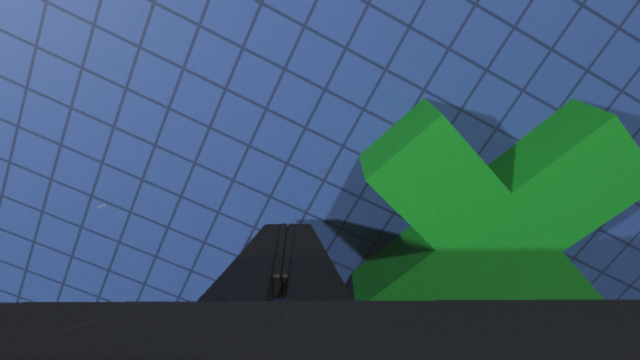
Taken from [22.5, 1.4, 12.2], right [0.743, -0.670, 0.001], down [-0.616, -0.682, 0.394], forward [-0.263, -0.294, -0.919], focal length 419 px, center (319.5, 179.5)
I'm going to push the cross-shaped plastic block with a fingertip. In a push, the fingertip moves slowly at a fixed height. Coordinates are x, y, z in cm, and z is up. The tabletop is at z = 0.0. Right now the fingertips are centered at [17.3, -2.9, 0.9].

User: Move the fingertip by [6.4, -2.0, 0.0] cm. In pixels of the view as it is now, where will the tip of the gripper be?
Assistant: [500, 148]

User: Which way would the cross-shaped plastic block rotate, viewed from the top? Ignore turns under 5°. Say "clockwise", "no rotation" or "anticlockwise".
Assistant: clockwise

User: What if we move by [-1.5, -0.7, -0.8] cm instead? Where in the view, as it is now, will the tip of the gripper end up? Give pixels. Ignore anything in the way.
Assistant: [271, 259]

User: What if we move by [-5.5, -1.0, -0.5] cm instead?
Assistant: [200, 332]
